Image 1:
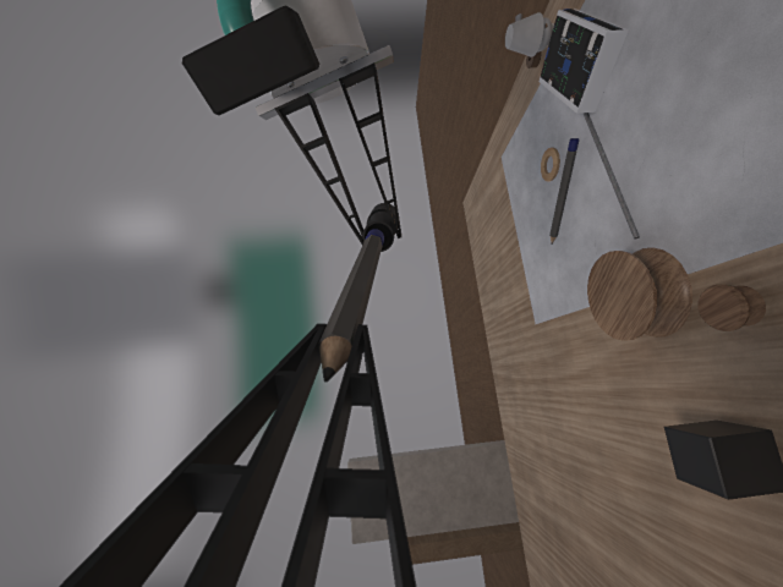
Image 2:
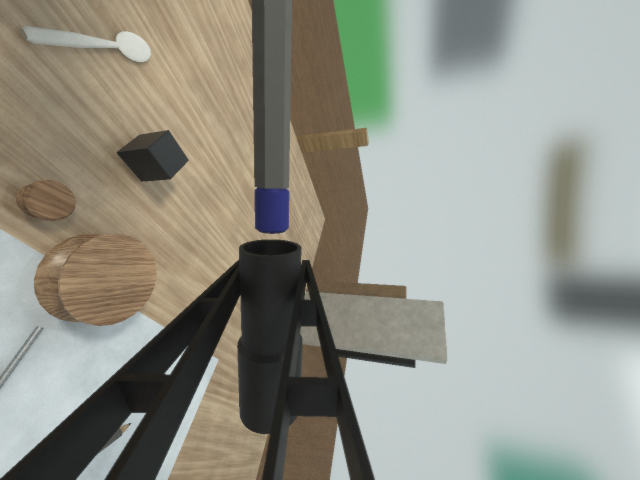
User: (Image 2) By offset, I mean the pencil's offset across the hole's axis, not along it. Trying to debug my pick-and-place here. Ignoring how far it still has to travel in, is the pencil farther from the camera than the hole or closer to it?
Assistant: Closer

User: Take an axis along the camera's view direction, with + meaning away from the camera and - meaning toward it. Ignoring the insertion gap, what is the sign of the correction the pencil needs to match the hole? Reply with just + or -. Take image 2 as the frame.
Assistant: +

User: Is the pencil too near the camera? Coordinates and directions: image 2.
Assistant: Yes
